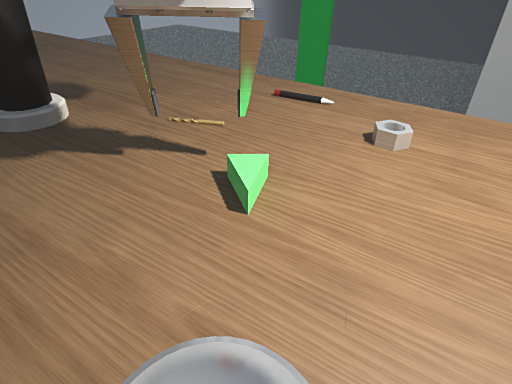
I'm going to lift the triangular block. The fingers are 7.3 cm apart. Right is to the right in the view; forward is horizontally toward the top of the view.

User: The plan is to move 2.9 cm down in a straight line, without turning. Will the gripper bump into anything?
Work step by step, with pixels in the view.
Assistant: Path of the gripper's tip: (198, 114) to (200, 142)
Height above the table: 5.4 cm to 2.5 cm
Nothing is in the way.
Answer: No.
